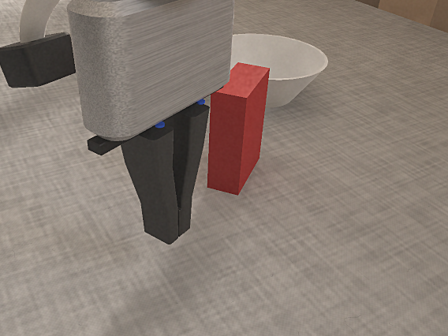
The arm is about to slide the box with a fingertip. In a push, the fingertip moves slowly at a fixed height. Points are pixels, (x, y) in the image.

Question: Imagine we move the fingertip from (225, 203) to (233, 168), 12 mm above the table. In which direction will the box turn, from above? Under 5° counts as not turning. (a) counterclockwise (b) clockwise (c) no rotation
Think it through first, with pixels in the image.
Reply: In the image, it goes mostly up.
The center of mass is at (238, 128). Projected to the push's height, it's at (235, 160).
The push's line passes through the center of mass.
Pushing up, through the center of mass, slides it with almost no turn.
Answer: c
